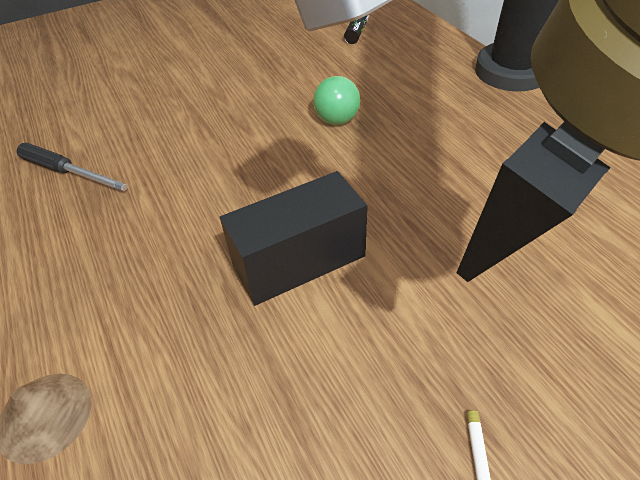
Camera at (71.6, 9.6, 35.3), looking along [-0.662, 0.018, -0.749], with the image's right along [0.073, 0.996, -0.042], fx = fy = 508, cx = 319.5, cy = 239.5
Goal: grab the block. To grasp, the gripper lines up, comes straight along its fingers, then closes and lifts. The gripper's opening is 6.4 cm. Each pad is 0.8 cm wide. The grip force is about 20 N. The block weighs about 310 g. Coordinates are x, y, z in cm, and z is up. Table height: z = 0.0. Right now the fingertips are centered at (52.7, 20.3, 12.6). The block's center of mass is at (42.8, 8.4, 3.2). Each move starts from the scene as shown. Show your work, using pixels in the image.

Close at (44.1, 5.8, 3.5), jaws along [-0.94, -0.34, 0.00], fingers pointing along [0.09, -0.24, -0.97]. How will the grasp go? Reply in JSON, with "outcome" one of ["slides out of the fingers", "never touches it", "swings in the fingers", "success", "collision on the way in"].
Open fingertips: (252, 224) and (278, 277)
Their height above the table: 3.5 cm
Way in: clear.
The fingers overlap it by 3.1 cm from their tips.
Width at the pads: 5.0 cm
Once gripped, the pads press on it about 5° from head-on.
Weight: about 310 g
Center of mass: (296, 237)
The pads can hold that.
Answer: {"outcome": "success"}

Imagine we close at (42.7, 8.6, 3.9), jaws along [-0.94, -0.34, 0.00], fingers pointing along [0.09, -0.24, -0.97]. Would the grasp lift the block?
Open fingertips: (284, 207) and (313, 258)
Their height above the table: 3.9 cm
Way in: clear.
The fingers overlap it by 2.7 cm from their tips.
Width at the pads: 4.9 cm
Once gripped, the pads press on it head-on.
Weight: about 310 g
Center of mass: (296, 237)
The pads can hold that.
Answer: Yes

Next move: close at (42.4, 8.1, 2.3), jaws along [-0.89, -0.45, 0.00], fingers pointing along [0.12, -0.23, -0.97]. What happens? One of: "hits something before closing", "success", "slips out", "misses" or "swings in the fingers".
Open fingertips: (276, 219) and (312, 266)
Their height above the table: 2.3 cm
Way in: clear.
The fingers overlap it by 4.4 cm from their tips.
Width at the pads: 4.8 cm
Once gripped, the pads press on it head-on.
Weight: about 310 g
Center of mass: (296, 237)
The pads can hold that.
Answer: success

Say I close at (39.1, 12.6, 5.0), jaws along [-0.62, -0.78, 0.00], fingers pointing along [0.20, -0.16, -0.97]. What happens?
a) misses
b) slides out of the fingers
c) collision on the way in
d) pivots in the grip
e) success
Open fingertips: (311, 175) and (373, 201)
Their height above the table: 5.0 cm
Way in: clear.
The fingers overlap it by 1.4 cm from their tips.
They meet a corner or a slope.
That's too steep for friction to hold.
Answer: b

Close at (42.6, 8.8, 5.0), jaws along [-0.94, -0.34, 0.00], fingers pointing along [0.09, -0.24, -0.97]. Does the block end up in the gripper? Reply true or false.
Open fingertips: (285, 197) and (315, 247)
Their height above the table: 5.0 cm
Way in: clear.
The fingers overlap it by 1.6 cm from their tips.
Width at the pads: 4.9 cm
Once gripped, the pads press on it head-on.
Weight: about 310 g
Center of mass: (296, 237)
The pads can hold that.
Answer: true

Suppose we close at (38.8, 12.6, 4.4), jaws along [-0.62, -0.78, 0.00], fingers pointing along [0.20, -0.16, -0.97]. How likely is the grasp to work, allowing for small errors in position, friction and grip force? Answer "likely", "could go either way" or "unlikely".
Open fingertips: (311, 178) and (372, 204)
Their height above the table: 4.4 cm
Way in: clear.
The fingers overlap it by 1.9 cm from their tips.
They meet a corner or a slope.
That's too steep for friction to hold.
Answer: unlikely

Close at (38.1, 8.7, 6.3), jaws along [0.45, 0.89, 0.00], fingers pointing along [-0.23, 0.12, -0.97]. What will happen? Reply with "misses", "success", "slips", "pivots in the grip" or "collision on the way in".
Open fingertips: (261, 164) and (328, 181)
Their height above the table: 6.3 cm
Way in: a finger hits the block at (330, 184).
Answer: collision on the way in

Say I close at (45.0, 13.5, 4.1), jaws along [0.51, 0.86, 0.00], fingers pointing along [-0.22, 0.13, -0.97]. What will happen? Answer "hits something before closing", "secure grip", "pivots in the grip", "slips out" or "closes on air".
Open fingertips: (323, 233) and (396, 258)
Their height above the table: 4.1 cm
Way in: a finger hits the block at (313, 221).
Answer: hits something before closing
